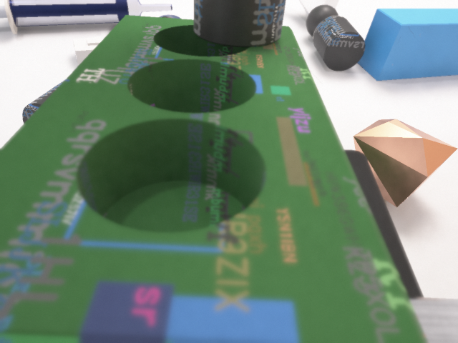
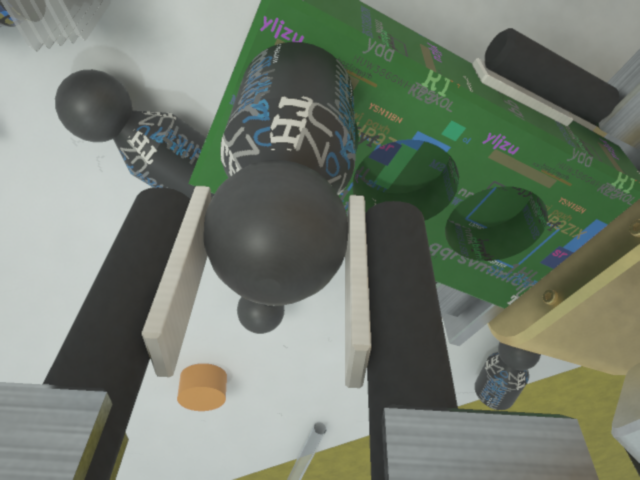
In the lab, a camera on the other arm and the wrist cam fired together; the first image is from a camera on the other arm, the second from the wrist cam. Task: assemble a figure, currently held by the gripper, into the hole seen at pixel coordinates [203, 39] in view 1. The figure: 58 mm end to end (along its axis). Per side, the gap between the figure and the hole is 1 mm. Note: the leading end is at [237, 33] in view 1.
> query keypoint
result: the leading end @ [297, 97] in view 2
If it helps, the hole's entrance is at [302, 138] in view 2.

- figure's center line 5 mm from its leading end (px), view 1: [238, 15]
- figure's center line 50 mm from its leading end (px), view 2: [274, 249]
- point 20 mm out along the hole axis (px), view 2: [296, 188]
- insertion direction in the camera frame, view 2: [0.04, -0.68, 0.73]
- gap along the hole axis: 0.6 mm
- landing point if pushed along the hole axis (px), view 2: [297, 96]
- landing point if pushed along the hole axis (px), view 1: [237, 35]
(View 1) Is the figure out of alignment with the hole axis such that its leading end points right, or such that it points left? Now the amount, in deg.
0.0°
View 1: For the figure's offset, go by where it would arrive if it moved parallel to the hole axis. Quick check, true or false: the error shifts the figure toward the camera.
False
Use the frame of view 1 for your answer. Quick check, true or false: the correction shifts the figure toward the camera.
True
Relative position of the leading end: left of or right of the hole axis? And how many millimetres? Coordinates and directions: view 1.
right, 9.8 mm
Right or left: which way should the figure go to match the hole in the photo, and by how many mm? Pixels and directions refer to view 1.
Left, 9.8 mm
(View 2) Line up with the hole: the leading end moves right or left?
right
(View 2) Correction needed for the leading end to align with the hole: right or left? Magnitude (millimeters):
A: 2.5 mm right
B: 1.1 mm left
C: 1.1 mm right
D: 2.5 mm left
A
